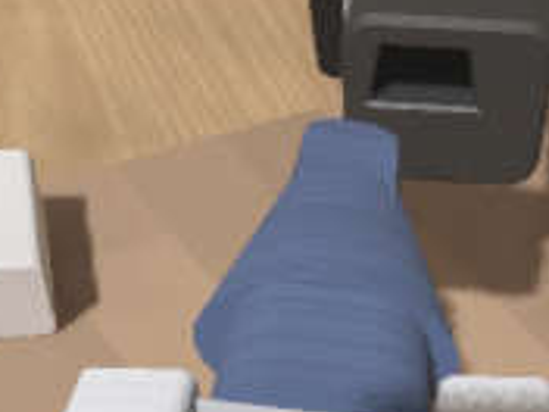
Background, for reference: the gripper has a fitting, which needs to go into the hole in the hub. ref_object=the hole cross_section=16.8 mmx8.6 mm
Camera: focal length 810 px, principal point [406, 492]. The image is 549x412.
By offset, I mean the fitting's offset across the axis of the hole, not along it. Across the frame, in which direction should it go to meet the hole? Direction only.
right
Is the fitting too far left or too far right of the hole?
left
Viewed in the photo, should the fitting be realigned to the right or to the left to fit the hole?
Right
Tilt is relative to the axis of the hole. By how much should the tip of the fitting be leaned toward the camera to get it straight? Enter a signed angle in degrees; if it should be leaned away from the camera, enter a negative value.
6°
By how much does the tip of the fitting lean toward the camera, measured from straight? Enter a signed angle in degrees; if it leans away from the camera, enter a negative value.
-6°
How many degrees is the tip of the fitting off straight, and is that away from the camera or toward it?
6°, away from the camera
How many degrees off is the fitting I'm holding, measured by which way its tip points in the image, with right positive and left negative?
-3°
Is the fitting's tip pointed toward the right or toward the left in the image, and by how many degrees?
Toward the left, 3°
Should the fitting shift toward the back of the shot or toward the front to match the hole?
Toward the front
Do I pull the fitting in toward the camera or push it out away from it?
Pull it in toward the camera, 5.5 mm.
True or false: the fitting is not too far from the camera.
False
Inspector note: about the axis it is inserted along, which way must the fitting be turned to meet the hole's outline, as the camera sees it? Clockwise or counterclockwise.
counterclockwise
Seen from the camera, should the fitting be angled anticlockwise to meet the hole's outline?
Yes
